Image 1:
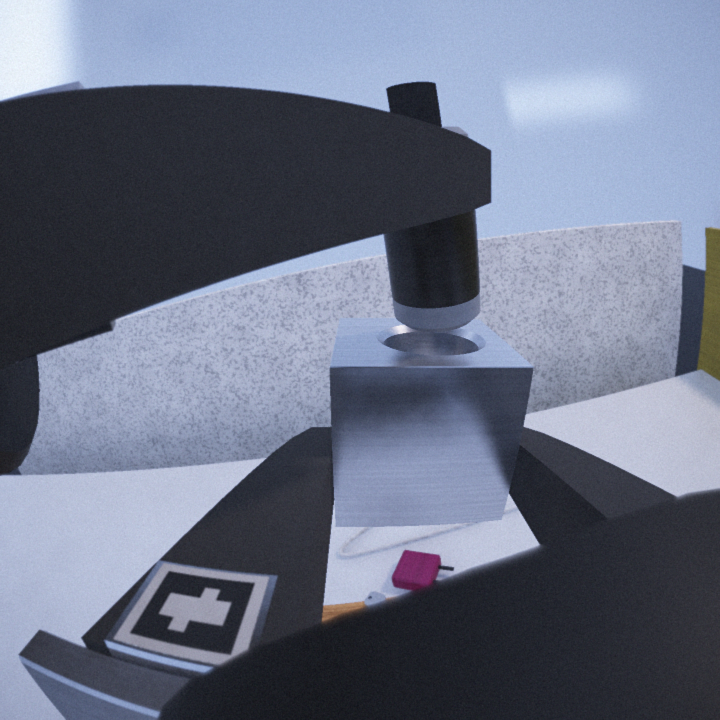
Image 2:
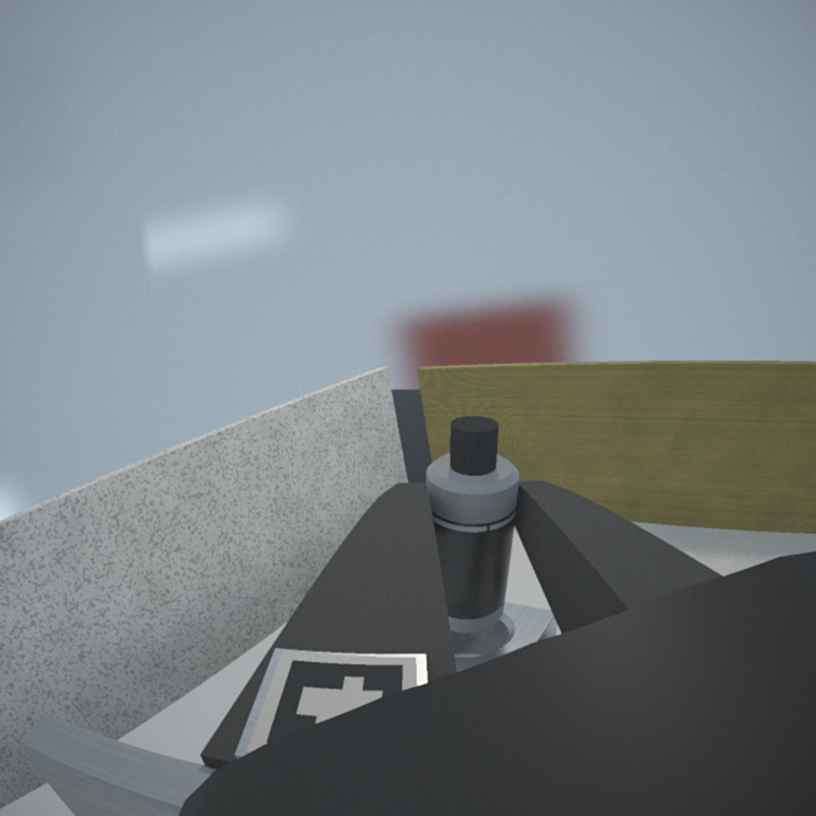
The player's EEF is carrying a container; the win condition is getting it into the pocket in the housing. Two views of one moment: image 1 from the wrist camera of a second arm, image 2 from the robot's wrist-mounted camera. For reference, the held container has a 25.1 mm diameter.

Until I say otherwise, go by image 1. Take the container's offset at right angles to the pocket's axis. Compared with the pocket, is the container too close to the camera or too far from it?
Too far
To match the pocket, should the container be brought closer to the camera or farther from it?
Closer
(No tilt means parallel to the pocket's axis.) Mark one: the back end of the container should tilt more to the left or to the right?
right
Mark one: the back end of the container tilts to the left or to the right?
left
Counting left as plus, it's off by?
-1.5 mm
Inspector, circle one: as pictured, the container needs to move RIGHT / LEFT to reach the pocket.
Left
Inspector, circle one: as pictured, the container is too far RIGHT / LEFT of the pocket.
Right
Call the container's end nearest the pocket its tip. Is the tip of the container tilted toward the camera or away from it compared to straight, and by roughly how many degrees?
Away from the camera, 11.8°
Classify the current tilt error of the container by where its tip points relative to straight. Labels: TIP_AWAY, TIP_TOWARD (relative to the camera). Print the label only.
TIP_AWAY
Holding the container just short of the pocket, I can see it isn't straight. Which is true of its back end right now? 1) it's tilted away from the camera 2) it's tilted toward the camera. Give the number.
2
